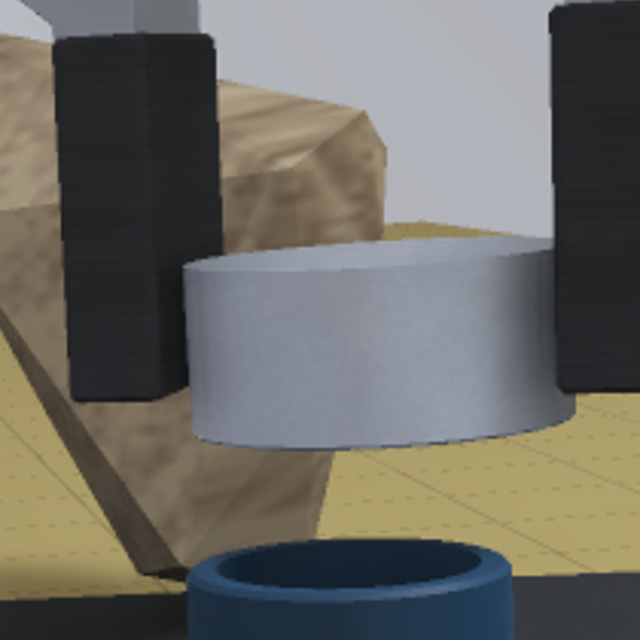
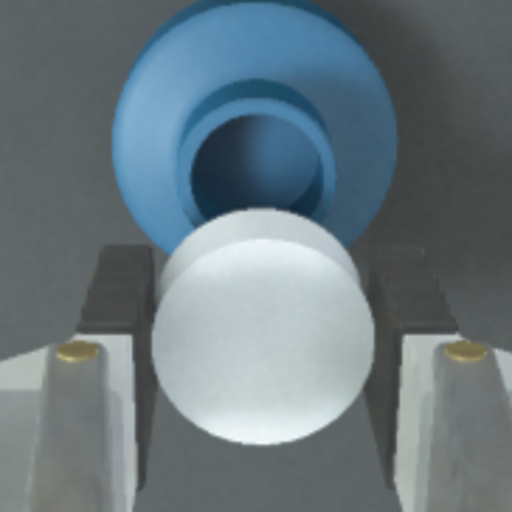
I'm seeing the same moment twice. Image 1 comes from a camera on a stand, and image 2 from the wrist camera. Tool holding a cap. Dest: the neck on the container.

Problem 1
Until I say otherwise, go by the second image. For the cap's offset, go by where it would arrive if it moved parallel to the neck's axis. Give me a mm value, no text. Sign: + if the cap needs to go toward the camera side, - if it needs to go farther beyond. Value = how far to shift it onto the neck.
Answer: 17.3

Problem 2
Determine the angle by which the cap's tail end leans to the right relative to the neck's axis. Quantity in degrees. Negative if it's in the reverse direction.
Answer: 0.8

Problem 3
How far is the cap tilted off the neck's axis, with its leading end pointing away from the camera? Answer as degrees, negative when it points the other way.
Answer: 0.2
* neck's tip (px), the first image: [347, 563]
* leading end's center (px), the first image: [382, 423]
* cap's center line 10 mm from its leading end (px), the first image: [376, 300]
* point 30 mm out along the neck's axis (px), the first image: [334, 165]
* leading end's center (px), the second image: [259, 308]
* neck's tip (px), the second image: [257, 179]
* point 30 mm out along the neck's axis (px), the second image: [262, 246]
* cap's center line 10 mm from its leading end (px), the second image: [262, 334]
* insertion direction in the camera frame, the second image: [0.00, -0.39, 0.92]
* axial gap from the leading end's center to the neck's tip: 8.5 mm
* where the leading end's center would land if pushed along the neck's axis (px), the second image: [258, 287]
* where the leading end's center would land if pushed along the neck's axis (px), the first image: [385, 525]

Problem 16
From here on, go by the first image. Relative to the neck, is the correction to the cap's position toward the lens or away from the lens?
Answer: Toward the lens

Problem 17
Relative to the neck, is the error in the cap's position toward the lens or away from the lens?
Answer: Away from the lens
